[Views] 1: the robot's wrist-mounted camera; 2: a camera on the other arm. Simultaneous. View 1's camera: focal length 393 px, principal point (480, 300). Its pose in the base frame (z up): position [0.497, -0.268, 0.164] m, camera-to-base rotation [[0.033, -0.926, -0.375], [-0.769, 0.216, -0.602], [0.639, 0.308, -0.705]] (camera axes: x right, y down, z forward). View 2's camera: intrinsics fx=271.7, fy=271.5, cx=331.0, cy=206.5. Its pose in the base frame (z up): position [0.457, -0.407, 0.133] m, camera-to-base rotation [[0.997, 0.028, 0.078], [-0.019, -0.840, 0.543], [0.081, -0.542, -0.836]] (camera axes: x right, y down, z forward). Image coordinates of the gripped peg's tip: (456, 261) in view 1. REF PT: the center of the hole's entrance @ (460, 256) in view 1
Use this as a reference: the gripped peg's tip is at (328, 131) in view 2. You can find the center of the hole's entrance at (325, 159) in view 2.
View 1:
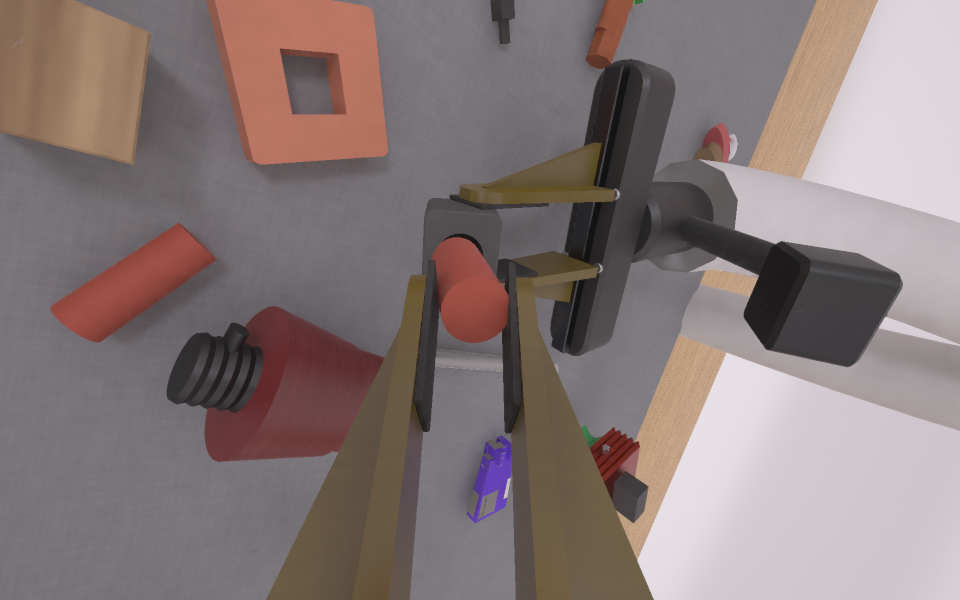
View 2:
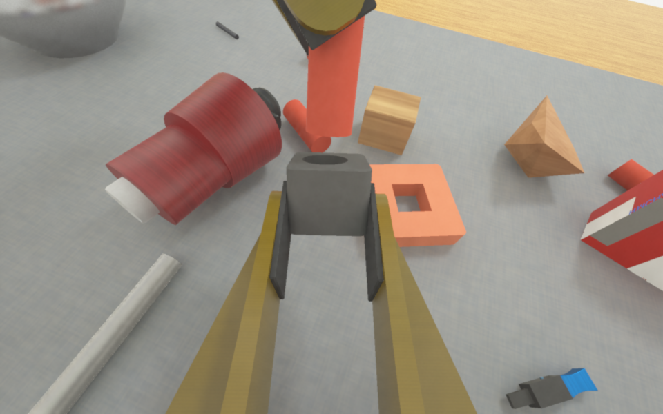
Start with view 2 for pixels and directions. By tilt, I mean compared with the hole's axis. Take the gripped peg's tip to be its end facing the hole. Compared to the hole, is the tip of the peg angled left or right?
Left.
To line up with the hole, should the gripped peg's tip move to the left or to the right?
Left
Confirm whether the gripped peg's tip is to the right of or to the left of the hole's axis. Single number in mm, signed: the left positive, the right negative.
-1.0
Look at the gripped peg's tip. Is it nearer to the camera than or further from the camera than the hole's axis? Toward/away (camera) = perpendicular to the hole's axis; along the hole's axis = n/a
Further
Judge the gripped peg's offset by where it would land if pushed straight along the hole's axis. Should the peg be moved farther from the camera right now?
No
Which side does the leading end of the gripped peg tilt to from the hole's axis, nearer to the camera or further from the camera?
Further
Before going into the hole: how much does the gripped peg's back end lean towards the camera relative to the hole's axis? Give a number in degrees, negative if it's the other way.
4.4
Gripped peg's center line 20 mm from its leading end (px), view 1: (464, 282)
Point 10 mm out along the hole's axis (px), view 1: (461, 266)
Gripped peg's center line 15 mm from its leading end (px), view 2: (332, 82)
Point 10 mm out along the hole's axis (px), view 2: (325, 128)
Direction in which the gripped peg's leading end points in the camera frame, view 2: [-0.08, 0.89, 0.44]
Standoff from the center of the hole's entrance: 8.9 mm
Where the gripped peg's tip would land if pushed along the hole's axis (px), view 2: (328, 158)
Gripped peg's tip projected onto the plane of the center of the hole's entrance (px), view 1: (455, 253)
